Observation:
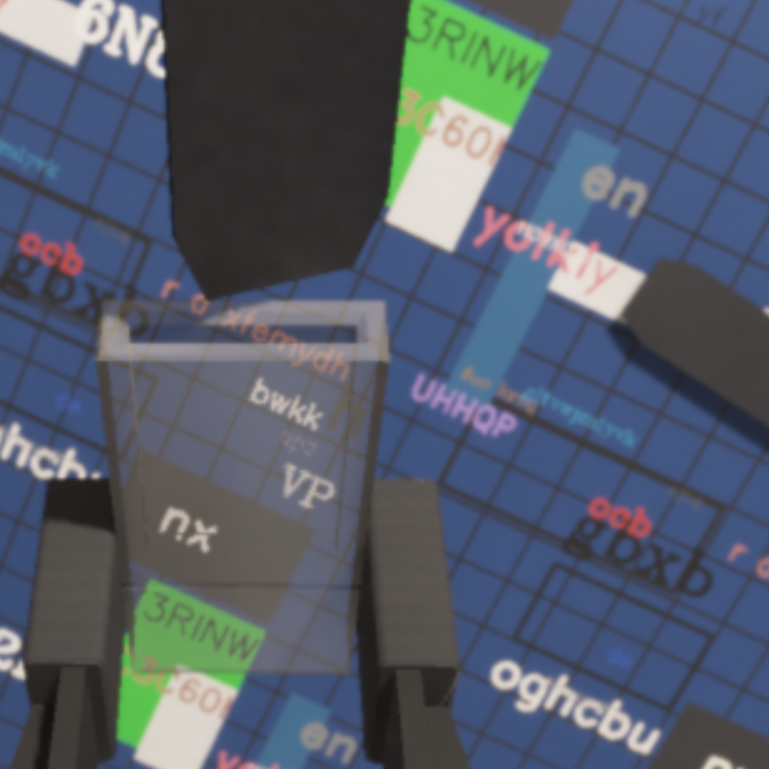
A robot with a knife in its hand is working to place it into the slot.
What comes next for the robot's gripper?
Turn the knife 19 degrees clockwise, as seen from its rear end. Shift the knife 0.0035 m to the left and 0.0036 m toward the viewer. Then guide it straight in.

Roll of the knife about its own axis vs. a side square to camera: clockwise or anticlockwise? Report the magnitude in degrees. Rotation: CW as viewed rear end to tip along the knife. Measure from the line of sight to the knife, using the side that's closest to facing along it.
21 degrees anticlockwise
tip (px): [279, 282]
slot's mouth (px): [242, 327]
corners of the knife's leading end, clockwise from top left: [205, 297], [350, 264], [352, 267], [207, 300]
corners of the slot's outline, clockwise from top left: [128, 317], [357, 318], [358, 337], [127, 336]
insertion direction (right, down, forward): [0.01, 0.59, 0.81]
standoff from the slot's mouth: 0.0025 m
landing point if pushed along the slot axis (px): [278, 302]
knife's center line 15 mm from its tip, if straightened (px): [284, 150]
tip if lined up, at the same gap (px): [242, 307]
